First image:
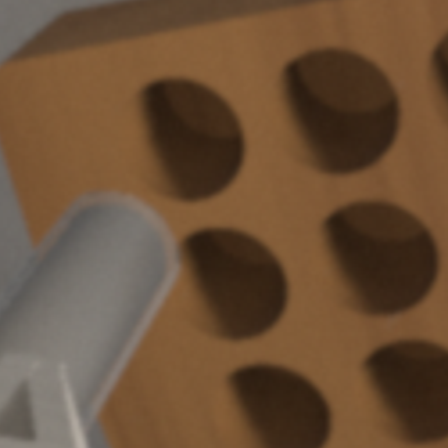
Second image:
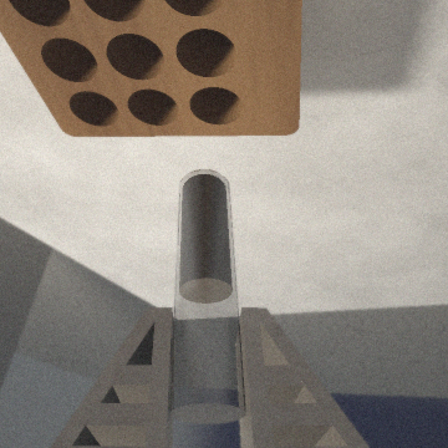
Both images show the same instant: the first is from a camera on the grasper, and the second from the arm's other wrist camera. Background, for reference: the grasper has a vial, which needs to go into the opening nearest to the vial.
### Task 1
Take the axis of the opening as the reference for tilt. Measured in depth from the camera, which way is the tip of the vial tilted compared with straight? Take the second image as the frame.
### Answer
Away from the camera
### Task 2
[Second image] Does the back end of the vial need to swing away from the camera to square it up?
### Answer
Yes
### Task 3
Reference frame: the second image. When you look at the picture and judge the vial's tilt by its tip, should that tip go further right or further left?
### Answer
The tip should go further right.
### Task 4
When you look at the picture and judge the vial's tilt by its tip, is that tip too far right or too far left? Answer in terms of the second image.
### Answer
The tip is too far left.
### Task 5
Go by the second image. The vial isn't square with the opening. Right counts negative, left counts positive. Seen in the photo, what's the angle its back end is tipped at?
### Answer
-7°
